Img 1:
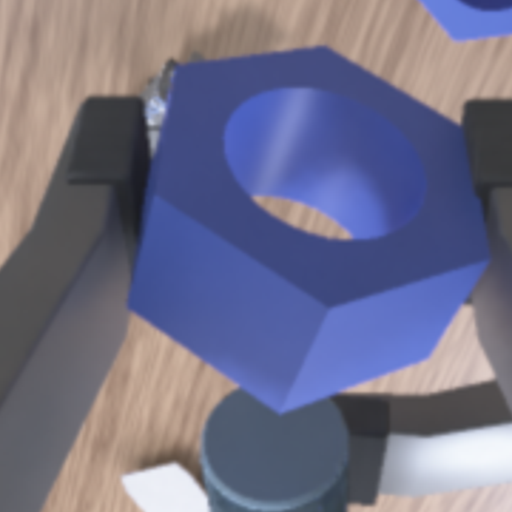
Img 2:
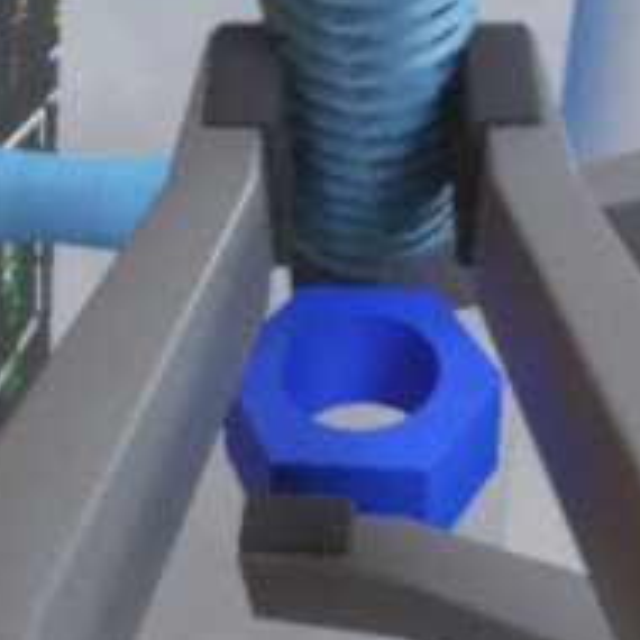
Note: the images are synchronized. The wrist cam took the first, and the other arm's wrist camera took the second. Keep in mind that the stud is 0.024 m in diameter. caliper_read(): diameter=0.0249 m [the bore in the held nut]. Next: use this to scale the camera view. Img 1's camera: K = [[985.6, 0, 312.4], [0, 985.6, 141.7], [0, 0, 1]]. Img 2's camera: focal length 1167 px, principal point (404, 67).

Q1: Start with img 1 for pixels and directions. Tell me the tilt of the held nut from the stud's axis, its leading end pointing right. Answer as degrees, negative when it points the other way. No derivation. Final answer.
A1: -17
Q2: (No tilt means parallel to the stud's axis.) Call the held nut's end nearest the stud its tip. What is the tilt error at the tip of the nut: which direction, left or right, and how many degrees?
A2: Left, 17°
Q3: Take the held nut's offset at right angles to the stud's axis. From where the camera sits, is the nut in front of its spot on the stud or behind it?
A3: behind
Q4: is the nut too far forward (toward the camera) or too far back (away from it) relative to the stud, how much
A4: too far back, 1.3 mm
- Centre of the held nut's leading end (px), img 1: (282, 266)
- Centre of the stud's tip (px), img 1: (273, 437)
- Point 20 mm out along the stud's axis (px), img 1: (268, 359)
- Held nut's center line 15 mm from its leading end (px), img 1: (314, 189)
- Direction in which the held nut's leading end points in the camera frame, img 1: [-0.28, 0.71, 0.65]
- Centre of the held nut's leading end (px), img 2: (359, 367)
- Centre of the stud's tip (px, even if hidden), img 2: (369, 205)
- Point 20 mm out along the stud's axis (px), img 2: (370, 289)
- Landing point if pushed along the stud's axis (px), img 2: (356, 220)
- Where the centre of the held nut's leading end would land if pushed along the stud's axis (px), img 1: (290, 428)
